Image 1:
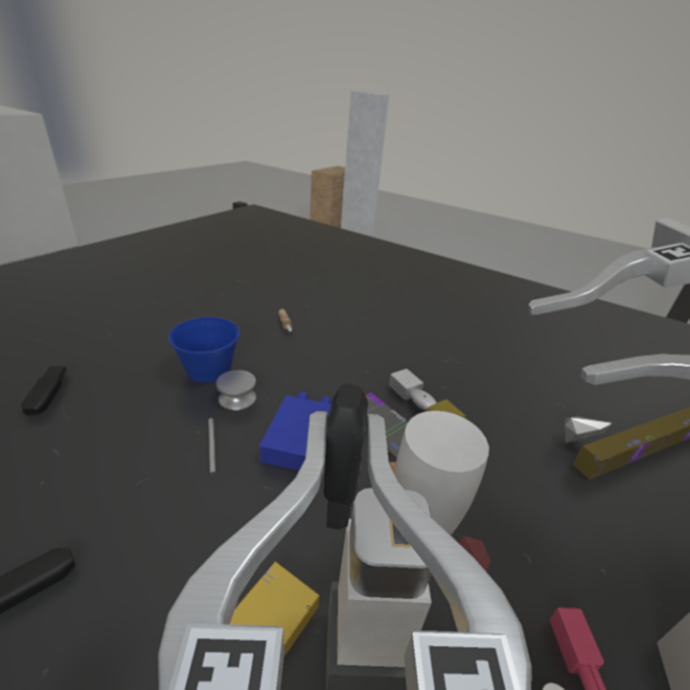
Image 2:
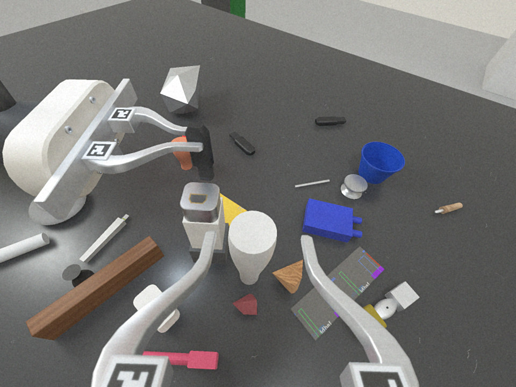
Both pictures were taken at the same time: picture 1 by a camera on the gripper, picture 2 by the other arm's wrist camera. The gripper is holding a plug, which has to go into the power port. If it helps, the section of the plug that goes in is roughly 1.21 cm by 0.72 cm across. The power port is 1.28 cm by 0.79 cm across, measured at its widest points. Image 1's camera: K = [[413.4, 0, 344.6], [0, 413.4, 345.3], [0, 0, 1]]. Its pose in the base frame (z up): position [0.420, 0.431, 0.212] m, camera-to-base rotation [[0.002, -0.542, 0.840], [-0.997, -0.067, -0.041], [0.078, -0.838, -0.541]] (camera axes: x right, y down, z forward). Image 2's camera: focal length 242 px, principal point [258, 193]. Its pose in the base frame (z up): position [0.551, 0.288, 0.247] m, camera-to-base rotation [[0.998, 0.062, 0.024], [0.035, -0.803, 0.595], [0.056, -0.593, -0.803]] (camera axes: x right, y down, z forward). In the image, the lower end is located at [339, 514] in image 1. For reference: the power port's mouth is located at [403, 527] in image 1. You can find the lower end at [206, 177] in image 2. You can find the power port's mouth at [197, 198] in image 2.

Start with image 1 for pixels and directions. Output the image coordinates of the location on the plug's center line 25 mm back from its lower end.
[343, 467]

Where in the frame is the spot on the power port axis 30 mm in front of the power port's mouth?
[418, 468]

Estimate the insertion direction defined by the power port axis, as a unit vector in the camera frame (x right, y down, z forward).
[-0.08, 0.84, 0.54]

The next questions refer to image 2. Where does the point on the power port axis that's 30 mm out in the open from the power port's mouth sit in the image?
[191, 174]

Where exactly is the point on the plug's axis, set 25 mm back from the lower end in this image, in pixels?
[202, 156]

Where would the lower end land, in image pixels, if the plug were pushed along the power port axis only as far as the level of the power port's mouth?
[206, 178]

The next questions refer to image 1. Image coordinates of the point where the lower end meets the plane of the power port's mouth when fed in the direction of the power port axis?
[339, 515]

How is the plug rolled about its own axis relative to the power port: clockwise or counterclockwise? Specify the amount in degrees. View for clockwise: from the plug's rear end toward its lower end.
9° clockwise

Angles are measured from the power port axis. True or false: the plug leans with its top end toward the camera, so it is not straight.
True

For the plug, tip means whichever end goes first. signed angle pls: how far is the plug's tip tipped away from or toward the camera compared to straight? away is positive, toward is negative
+2°
